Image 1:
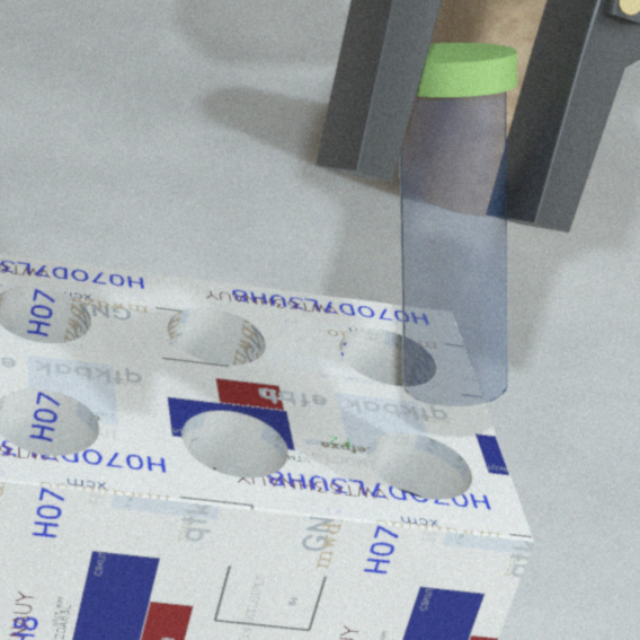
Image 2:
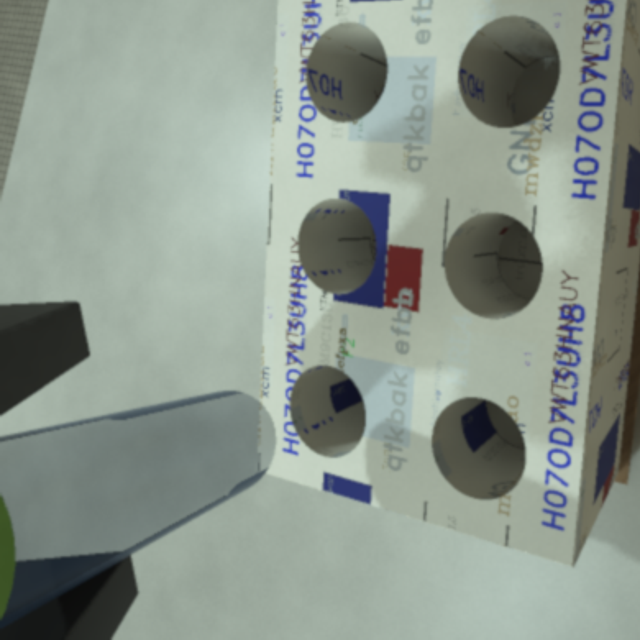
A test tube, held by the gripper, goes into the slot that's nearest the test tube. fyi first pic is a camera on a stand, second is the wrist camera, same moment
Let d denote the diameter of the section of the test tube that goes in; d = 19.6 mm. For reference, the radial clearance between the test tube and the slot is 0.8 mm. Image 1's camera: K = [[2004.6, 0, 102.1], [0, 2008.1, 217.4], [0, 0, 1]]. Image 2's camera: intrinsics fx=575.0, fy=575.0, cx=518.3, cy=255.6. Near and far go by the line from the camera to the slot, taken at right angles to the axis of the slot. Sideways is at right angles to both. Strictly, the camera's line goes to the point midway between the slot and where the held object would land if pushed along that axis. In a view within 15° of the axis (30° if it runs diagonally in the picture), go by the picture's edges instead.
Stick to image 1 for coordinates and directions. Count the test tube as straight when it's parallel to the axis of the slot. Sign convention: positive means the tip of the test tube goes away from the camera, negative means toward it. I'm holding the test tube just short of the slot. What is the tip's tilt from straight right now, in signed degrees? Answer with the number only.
-12.5
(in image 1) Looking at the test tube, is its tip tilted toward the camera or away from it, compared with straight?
toward
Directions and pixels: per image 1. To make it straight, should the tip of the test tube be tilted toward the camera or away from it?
The tip should be tilted 12.5° away from the camera.
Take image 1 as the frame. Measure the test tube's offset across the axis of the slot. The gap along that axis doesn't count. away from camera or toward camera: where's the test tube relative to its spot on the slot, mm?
toward camera, 5.0 mm
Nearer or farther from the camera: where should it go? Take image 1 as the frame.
farther
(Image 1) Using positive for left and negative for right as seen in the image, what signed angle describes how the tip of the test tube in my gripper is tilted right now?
-17.4°
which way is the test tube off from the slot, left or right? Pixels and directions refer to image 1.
right
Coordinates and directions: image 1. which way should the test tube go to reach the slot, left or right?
left
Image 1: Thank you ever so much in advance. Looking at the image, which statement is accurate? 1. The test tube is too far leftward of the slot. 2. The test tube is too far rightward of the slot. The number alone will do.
2
